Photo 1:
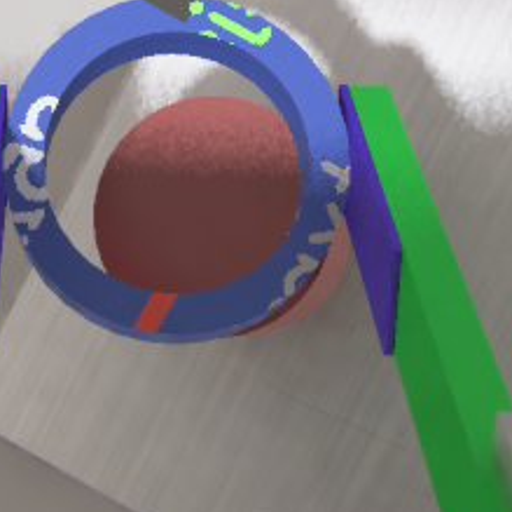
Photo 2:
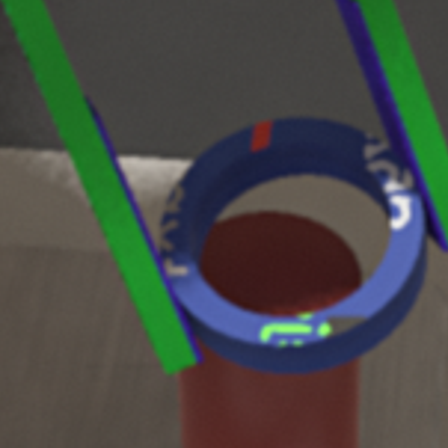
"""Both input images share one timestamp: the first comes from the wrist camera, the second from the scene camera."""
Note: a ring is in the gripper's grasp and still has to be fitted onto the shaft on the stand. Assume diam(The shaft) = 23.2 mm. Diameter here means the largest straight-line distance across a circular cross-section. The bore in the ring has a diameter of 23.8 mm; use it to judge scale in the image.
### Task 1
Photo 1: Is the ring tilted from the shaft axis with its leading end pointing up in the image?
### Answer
No
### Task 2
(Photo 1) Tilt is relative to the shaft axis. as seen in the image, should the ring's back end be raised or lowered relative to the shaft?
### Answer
it should be lowered.
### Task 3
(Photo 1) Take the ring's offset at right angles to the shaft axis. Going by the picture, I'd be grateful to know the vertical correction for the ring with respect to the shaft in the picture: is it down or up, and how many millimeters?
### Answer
Down, 3.3 mm
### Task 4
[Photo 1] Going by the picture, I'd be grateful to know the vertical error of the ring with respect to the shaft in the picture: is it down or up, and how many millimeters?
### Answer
Up, 3.3 mm
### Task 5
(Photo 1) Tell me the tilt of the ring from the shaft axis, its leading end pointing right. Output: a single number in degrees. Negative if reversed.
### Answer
-10.9
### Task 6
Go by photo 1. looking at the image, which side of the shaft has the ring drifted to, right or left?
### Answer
left
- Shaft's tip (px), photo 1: [211, 216]
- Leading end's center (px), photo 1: [173, 177]
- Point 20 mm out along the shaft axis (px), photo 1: [181, 203]
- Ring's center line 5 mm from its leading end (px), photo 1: [175, 166]
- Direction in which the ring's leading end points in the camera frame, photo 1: [0.00, 0.24, 0.97]
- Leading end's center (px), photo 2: [298, 260]
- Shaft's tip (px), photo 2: [267, 280]
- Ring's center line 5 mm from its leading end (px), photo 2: [293, 238]
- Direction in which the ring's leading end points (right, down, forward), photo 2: [0.10, 0.50, 0.86]
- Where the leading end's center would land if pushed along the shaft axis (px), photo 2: [299, 292]
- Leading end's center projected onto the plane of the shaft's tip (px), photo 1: [182, 182]
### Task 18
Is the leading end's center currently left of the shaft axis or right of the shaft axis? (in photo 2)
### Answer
Right
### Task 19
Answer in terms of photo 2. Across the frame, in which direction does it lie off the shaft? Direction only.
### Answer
right
